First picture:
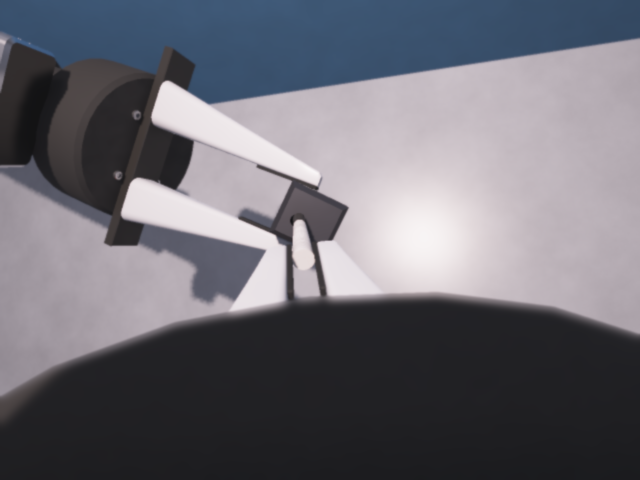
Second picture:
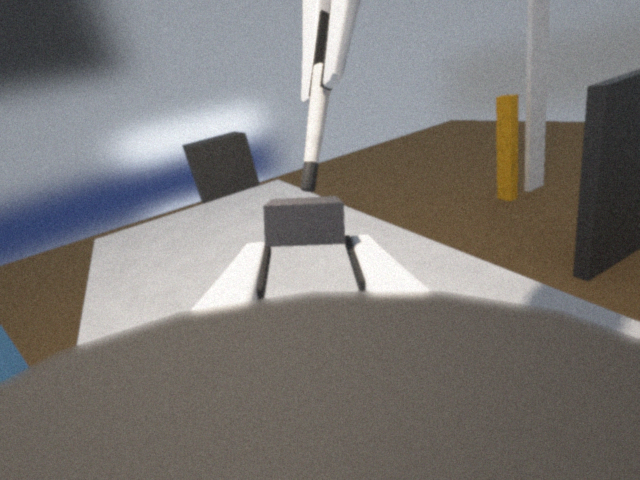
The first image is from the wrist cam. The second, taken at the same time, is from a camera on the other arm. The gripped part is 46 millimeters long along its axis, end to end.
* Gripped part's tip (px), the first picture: (299, 218)
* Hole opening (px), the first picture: (296, 220)
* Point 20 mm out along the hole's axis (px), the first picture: (295, 226)
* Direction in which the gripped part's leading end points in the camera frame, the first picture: [-0.08, -0.36, 0.93]
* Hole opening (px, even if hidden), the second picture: (313, 199)
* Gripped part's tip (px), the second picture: (307, 190)
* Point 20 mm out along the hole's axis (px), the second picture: (310, 141)
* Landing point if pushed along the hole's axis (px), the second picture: (308, 199)
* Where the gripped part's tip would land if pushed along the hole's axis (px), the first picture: (299, 217)
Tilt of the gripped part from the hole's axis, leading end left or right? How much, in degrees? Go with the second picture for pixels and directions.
Left, 10°
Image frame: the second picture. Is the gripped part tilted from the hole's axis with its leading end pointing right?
No
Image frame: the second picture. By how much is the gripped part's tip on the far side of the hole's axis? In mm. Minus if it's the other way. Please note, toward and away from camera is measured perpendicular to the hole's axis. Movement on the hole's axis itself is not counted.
+0.6
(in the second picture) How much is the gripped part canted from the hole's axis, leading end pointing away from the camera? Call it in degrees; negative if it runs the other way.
-7
